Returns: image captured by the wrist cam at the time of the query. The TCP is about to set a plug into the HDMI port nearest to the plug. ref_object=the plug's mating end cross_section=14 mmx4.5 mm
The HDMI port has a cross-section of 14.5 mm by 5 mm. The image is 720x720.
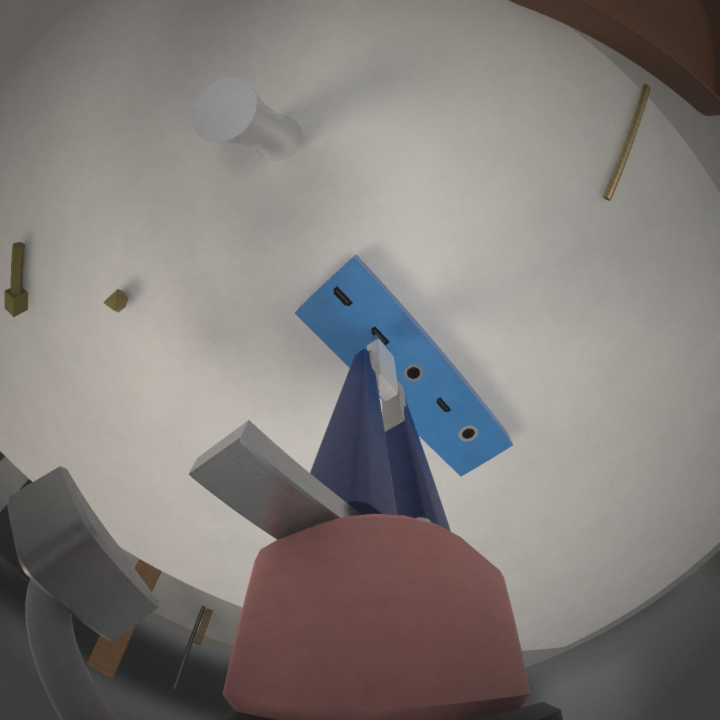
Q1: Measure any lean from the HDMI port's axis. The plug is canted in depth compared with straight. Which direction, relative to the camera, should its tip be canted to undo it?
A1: Away from the camera
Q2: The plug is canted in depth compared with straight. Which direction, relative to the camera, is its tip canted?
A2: Toward the camera
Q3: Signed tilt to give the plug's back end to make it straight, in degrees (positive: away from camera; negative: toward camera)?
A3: -4°
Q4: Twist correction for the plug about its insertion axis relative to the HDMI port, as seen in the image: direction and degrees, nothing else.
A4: counterclockwise 4°
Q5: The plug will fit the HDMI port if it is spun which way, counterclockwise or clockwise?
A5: counterclockwise
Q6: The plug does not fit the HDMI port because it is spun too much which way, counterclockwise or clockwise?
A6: clockwise
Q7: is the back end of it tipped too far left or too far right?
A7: right
